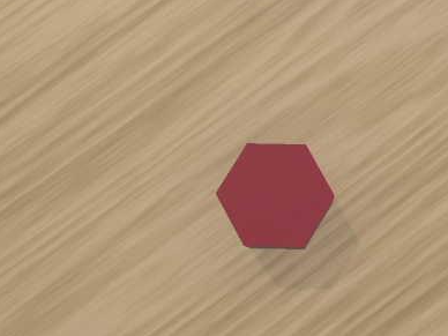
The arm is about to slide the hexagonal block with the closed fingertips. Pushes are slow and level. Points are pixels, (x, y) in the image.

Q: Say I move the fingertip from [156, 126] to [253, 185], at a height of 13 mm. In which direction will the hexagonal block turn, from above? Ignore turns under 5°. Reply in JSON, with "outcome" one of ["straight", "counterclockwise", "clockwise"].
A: {"outcome": "straight"}
